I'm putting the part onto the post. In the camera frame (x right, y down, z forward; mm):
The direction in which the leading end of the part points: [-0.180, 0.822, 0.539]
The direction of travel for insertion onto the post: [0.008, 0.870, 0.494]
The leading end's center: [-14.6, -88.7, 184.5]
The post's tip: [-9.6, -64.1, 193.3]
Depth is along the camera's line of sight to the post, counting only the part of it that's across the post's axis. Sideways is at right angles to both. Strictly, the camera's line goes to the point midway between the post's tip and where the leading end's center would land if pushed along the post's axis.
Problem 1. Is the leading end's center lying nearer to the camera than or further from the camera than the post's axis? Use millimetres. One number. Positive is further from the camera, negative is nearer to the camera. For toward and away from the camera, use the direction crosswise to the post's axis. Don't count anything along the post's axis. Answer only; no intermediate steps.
+5
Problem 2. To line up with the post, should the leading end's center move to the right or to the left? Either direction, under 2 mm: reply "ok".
Right
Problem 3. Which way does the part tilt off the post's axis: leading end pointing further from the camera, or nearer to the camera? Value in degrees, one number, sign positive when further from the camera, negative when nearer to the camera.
+4
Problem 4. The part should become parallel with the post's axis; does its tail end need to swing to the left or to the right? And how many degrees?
Left, 11 deg
